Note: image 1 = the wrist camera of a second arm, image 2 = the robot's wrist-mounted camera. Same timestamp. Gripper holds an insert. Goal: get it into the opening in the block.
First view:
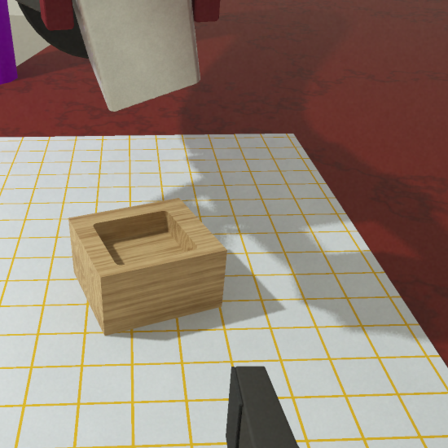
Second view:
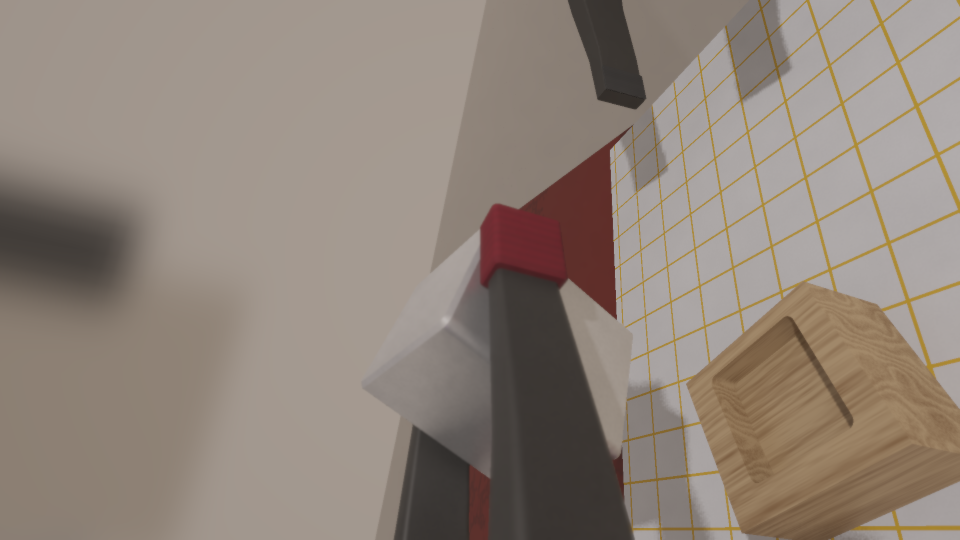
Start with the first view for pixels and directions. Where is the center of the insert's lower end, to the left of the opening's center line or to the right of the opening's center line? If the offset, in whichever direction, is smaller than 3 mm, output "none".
none

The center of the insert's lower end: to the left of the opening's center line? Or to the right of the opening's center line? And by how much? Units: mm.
right, 0.6 mm

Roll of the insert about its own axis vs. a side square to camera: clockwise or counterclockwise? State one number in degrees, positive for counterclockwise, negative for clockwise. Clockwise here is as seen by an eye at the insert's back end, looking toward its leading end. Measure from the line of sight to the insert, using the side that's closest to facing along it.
8

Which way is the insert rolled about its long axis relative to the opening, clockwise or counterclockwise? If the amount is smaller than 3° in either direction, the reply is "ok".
clockwise

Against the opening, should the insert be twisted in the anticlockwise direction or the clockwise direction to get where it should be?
anticlockwise

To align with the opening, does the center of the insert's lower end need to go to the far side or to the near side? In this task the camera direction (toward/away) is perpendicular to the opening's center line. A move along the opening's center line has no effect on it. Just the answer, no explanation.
near side

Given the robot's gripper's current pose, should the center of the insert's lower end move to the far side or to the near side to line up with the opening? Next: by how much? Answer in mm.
near side, 17.0 mm

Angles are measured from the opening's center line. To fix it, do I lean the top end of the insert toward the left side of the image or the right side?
Right side

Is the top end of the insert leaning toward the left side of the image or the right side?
Left side

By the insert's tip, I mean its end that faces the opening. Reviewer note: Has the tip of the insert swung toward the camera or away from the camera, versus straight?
The tip has swung 22° away from the camera.

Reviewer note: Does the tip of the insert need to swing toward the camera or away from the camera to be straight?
The tip needs to swing 22° toward the camera.
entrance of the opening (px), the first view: (143, 235)
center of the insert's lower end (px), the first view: (143, 70)
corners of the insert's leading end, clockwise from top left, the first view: (92, 59), (171, 32), (198, 82), (112, 112)
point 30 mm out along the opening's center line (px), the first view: (143, 180)
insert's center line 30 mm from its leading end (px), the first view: (129, 6)
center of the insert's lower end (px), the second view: (574, 413)
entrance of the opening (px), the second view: (771, 398)
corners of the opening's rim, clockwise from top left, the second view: (709, 379), (789, 312), (857, 424), (753, 486)
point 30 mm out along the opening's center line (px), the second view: (698, 382)
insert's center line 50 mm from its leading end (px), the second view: (436, 306)
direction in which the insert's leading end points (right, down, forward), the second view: [0.75, 0.62, 0.23]
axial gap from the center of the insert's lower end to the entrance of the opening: 74.1 mm
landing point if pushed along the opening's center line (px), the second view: (778, 452)
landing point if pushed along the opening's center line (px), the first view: (144, 219)

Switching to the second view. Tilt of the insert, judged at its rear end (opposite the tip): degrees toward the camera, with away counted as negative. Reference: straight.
3°

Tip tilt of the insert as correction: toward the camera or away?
As correction, the tip should be tilted 3° toward the camera.

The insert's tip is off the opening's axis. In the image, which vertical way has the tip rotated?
Down

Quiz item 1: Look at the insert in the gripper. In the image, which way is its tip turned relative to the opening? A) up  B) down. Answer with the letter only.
B
